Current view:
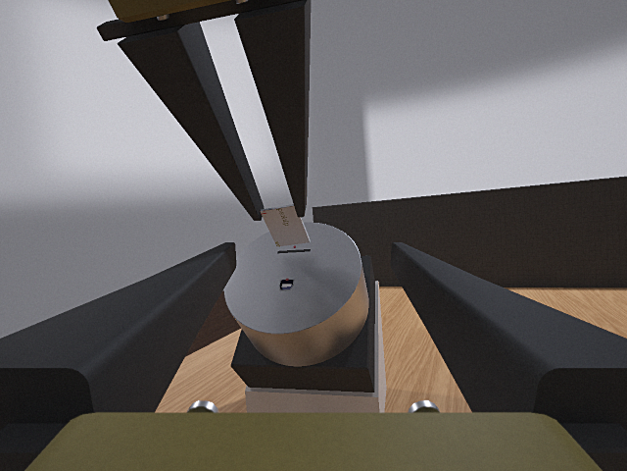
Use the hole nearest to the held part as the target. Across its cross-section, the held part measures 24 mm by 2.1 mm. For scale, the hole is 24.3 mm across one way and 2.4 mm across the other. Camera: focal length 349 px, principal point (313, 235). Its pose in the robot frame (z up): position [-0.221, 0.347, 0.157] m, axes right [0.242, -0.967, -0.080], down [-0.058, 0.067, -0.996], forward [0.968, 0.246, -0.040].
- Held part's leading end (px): (293, 243)
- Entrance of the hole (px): (293, 251)
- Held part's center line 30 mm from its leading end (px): (278, 209)
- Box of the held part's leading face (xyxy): [277, 240, 310, 247]
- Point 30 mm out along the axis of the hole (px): (281, 220)
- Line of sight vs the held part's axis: 51°
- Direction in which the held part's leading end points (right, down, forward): [0.28, 0.73, 0.63]
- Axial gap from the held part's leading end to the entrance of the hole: 8.5 mm
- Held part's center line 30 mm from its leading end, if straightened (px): (281, 211)
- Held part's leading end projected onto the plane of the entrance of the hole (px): (296, 252)
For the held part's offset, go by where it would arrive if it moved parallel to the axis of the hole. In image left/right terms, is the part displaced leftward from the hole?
No
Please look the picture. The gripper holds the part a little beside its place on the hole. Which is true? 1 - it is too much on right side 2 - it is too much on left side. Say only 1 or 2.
1
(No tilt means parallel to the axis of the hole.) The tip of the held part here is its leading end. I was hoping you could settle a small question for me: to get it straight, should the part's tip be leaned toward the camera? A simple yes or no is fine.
No
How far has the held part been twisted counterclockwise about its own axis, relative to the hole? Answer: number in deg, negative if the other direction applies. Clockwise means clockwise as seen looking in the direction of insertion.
2
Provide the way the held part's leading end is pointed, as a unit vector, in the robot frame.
[0.63, -0.06, -0.77]
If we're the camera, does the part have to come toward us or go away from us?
away from us
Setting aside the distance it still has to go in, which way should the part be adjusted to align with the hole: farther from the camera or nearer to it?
Farther
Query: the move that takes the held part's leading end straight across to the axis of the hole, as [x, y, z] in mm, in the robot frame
[0.8, 2.3, 0.7]
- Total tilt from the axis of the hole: 5°
